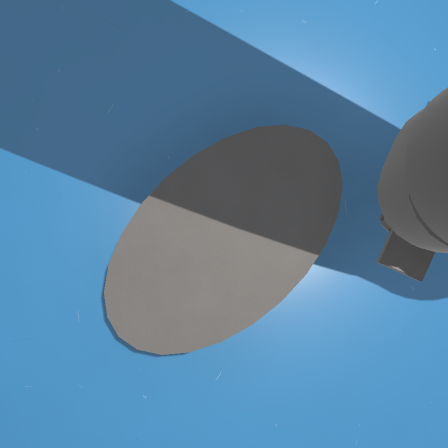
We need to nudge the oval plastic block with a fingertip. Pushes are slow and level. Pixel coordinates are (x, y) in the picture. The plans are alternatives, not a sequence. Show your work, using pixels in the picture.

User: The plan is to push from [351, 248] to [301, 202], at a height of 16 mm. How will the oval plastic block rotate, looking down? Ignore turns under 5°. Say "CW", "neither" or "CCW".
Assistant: Center of mass: [223, 239]
Looking along the push, its line passes 40 mm right of the center of mass.
Pushing on the right turns it counterclockwise.
Answer: CCW

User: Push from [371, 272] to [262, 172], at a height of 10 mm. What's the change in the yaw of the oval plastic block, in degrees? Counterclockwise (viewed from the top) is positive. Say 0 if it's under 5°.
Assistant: Center of mass: [223, 239]
Looking along the push, its line passes 39 mm right of the center of mass.
Pushing on the right turns it counterclockwise.
Answer: 32

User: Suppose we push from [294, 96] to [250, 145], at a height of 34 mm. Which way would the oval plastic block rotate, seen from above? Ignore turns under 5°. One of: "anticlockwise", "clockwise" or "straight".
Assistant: Center of mass: [223, 239]
Looking along the push, its line passes 20 mm right of the center of mass.
The fingertip meets that side 47° from head-on, so it slides along it, and the force ends up near the center of mass.
Answer: straight

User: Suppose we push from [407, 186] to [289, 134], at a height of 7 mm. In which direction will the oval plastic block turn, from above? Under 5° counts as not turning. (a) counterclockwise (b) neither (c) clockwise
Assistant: Center of mass: [223, 239]
Looking along the push, its line passes 63 mm right of the center of mass.
Pushing on the right turns it counterclockwise.
Answer: a

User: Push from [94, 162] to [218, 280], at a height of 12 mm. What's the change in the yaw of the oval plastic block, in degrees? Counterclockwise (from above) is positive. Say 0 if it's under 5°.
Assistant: Center of mass: [223, 239]
Looking along the push, its line passes 17 mm right of the center of mass.
Pushing on the right turns it counterclockwise.
Answer: 30

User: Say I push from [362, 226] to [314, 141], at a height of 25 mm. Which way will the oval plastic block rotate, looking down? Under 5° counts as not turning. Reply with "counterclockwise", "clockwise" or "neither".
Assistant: Center of mass: [223, 239]
Looking along the push, its line passes 63 mm right of the center of mass.
Pushing on the right turns it counterclockwise.
Answer: counterclockwise

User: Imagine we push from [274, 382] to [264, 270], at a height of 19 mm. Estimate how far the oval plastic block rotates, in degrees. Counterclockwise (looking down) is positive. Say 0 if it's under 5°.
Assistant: Center of mass: [223, 239]
Looking along the push, its line passes 19 mm right of the center of mass.
Pushing on the right turns it counterclockwise.
Answer: 27
